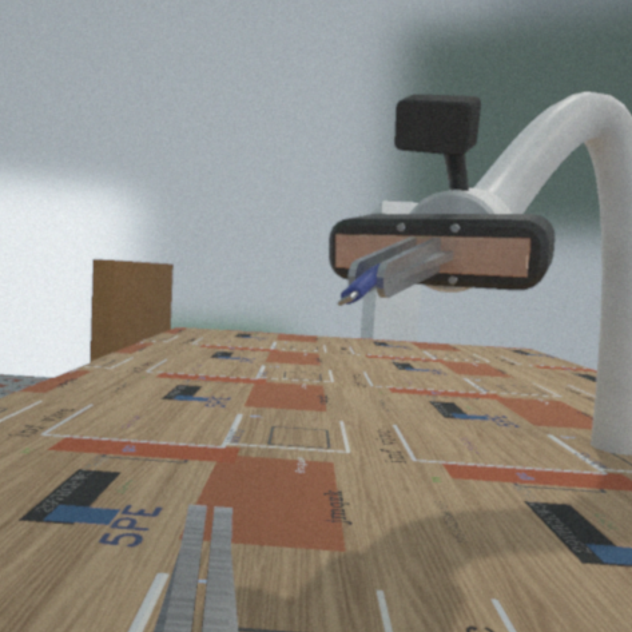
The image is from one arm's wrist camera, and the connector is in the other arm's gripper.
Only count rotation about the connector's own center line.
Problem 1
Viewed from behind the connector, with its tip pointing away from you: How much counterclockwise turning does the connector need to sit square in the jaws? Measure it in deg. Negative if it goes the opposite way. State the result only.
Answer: 28.6
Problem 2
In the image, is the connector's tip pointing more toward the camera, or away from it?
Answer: Toward
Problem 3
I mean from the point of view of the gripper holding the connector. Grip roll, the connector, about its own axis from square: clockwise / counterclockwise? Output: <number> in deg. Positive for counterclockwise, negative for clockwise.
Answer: -28.6
